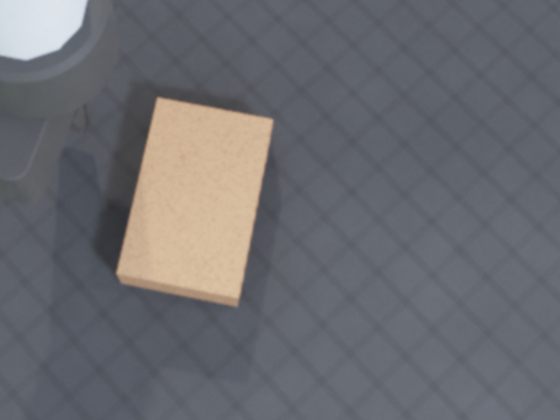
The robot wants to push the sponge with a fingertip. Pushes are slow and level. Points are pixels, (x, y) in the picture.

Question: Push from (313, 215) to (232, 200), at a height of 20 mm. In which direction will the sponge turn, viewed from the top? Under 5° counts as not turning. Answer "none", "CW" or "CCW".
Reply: none
